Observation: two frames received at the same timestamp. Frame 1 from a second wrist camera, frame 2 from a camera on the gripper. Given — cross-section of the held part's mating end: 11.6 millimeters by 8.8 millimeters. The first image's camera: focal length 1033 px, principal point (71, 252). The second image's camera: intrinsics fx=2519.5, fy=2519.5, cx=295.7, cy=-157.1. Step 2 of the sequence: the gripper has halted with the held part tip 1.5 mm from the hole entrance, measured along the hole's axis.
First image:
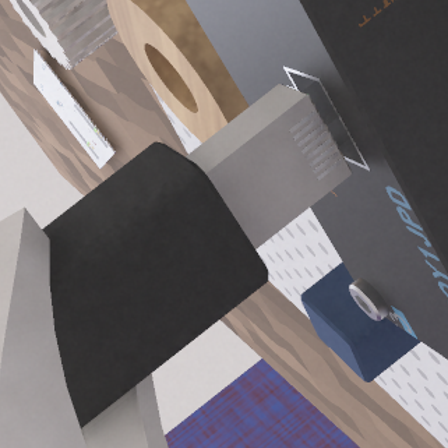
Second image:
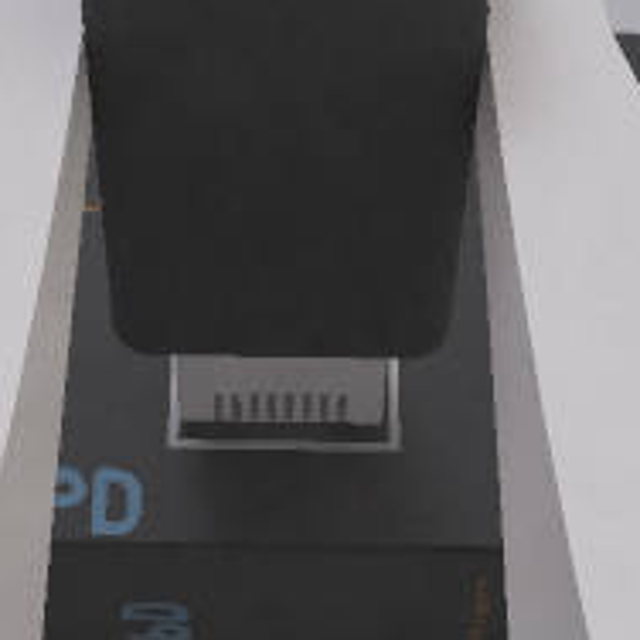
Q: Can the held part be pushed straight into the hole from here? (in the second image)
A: Yes. It's lined up and straight, so slide it straight in.
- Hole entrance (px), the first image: (326, 118)
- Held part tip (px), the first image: (317, 127)
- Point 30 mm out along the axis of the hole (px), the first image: (121, 278)
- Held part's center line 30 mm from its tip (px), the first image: (111, 287)
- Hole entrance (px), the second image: (284, 383)
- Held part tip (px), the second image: (281, 371)
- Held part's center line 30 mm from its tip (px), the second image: (284, 91)
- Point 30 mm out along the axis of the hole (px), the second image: (289, 109)
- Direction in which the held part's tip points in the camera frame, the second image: [-0.01, 0.62, 0.79]
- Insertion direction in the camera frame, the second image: [-0.01, 0.62, 0.79]
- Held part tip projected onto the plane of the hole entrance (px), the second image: (280, 382)
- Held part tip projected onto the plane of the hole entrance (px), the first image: (327, 119)

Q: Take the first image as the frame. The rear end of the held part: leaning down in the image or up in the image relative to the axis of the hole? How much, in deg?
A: 0 degrees

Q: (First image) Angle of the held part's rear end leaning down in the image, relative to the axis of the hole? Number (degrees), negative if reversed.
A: 0
